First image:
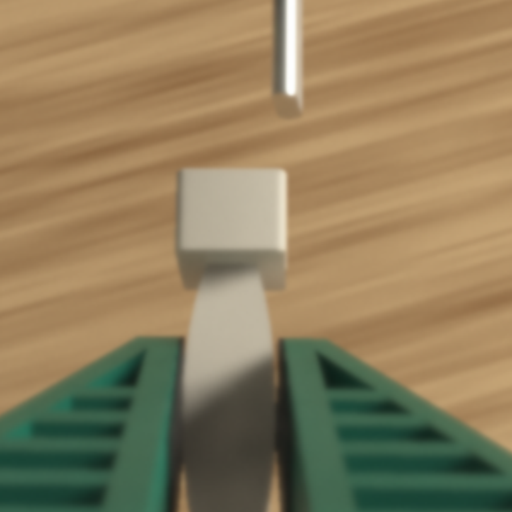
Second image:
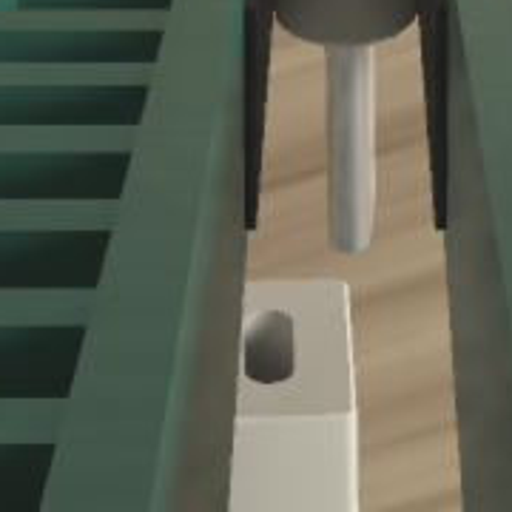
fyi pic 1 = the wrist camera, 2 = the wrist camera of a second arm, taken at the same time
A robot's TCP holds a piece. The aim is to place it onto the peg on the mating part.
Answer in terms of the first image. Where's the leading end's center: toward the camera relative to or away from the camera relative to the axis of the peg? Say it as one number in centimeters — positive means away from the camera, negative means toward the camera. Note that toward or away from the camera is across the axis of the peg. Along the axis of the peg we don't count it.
0.05

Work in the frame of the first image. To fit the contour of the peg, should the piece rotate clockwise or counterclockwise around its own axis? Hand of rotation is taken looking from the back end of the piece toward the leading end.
counterclockwise

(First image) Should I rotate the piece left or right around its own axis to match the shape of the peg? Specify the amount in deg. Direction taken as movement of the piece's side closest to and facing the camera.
left, 6.4 degrees

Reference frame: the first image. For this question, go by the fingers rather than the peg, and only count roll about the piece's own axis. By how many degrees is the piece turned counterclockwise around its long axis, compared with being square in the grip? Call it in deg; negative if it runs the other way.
2.1

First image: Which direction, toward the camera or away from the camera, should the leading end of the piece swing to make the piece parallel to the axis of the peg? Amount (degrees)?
0.0 degrees
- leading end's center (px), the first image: (233, 193)
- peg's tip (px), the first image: (287, 106)
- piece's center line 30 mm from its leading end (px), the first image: (230, 457)
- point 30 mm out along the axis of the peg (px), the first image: (285, 363)
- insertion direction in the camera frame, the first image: [0.01, -0.96, 0.27]
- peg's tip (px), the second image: (351, 219)
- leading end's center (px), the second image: (268, 345)
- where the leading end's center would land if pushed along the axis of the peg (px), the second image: (265, 219)
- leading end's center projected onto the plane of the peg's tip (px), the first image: (234, 107)

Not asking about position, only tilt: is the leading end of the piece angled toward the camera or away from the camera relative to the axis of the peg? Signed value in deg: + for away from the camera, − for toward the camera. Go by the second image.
0.0
